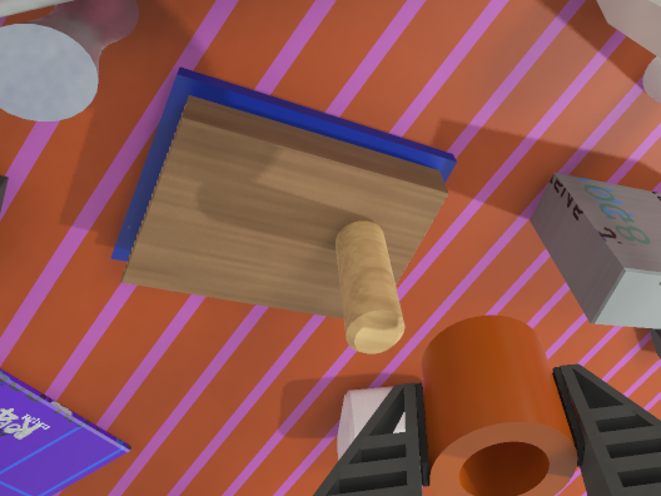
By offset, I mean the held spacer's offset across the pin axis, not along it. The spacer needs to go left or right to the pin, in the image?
Left

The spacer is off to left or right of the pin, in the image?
Right

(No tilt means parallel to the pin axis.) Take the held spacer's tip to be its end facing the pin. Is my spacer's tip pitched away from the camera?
Yes.

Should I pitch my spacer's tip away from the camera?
No.

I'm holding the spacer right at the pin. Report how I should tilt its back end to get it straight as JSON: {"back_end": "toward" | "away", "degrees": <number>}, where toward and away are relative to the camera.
{"back_end": "away", "degrees": 3.4}

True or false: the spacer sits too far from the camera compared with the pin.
False

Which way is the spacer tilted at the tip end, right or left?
Right

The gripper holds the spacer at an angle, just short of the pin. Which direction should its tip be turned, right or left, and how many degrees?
Left, 7.7 degrees
